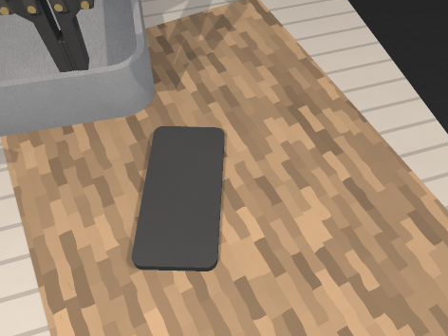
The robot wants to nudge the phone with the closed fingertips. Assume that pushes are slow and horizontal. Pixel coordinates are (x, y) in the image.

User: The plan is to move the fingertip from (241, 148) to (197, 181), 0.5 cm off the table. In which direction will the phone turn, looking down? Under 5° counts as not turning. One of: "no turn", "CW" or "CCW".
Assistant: CCW
